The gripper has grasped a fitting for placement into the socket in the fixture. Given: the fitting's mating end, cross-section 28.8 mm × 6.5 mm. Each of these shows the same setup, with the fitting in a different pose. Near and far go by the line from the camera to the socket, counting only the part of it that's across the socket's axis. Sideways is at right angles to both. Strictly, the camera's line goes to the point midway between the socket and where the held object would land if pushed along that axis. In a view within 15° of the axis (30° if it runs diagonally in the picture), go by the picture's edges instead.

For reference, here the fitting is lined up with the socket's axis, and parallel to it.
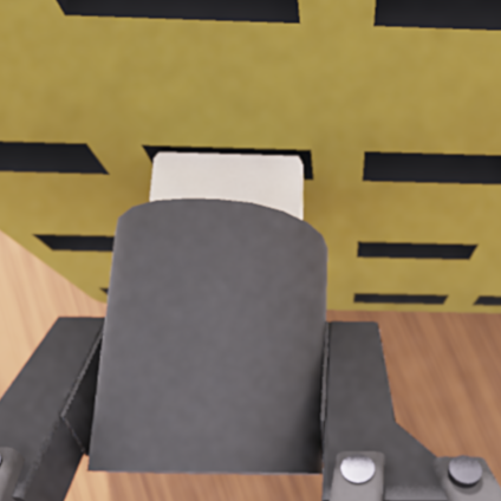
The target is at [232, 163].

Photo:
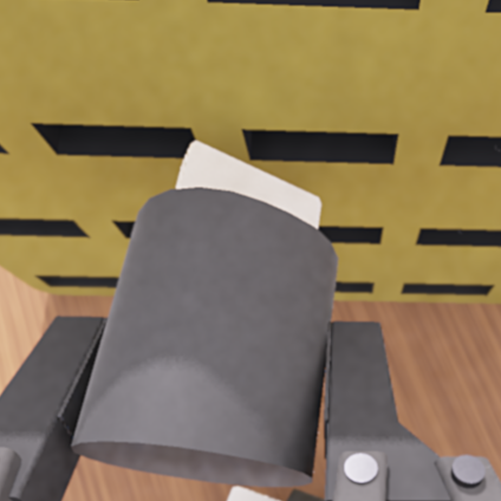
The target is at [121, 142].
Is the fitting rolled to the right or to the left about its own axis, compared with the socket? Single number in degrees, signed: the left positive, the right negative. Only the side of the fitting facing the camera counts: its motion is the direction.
-30
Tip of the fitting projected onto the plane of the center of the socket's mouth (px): [257, 145]

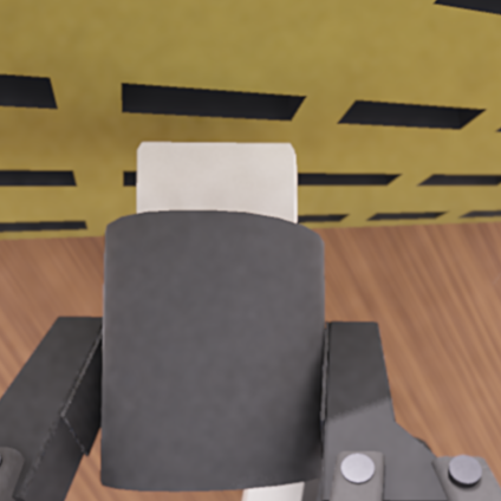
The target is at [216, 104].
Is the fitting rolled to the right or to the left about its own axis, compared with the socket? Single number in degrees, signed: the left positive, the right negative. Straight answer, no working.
21
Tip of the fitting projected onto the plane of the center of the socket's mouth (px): [214, 110]

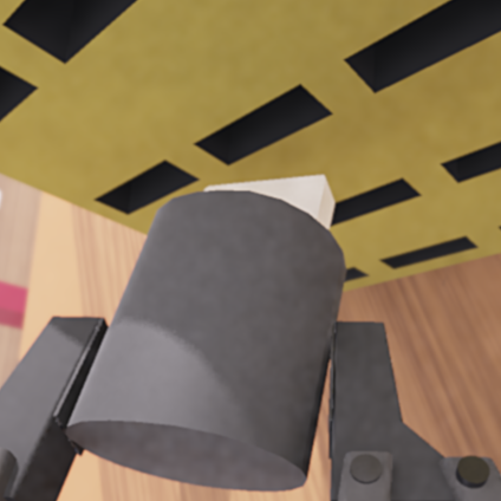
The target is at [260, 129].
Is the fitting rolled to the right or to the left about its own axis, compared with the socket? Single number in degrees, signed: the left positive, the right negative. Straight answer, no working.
-20
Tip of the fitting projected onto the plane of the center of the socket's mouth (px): [272, 138]

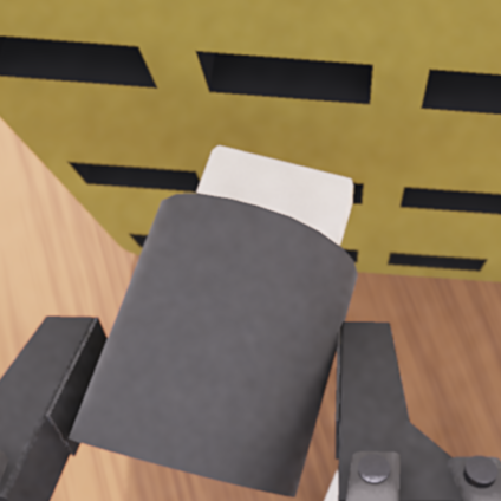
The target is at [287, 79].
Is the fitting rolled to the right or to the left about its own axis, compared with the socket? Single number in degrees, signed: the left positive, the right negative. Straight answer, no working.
0
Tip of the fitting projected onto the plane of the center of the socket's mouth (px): [292, 111]

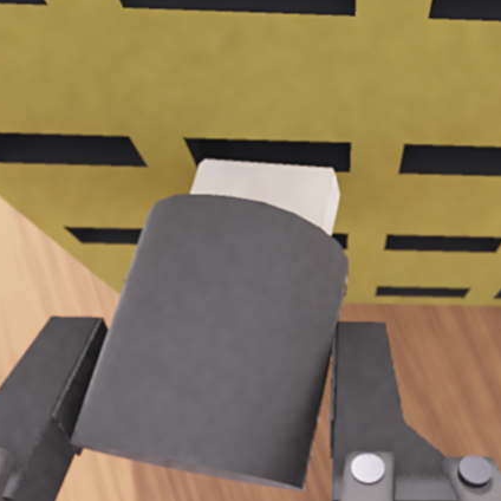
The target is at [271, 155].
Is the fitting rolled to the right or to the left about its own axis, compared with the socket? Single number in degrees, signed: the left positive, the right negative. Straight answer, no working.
9
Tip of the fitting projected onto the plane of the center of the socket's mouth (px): [272, 162]

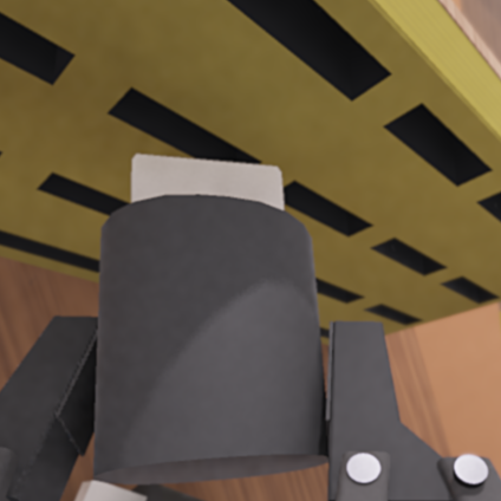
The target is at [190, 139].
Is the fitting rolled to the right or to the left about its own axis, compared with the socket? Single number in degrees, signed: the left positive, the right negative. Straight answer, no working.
33
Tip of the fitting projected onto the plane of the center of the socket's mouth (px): [210, 118]

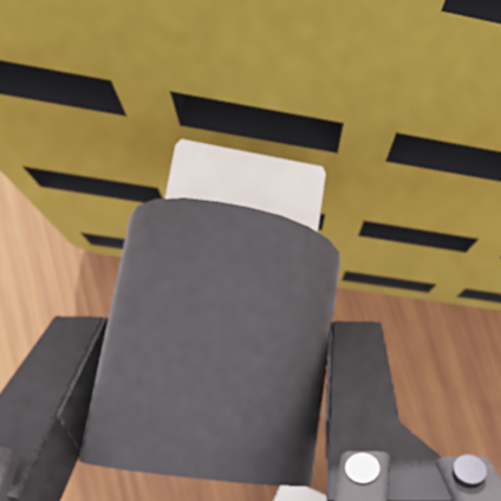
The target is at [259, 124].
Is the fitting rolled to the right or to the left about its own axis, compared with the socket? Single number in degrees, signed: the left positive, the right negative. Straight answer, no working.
0
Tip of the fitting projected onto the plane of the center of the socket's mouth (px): [258, 130]
